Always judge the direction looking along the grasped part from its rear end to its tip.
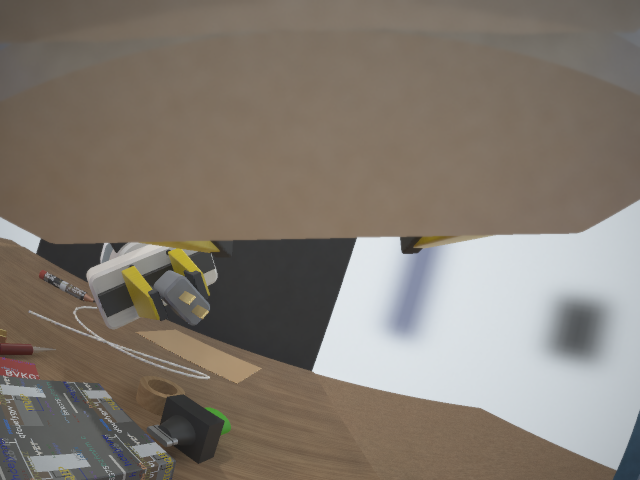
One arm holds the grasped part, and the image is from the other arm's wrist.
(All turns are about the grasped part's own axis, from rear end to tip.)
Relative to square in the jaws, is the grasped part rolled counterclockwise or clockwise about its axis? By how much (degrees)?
Clockwise, 21°
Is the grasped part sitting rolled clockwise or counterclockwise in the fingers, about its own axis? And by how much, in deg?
Clockwise, 21°
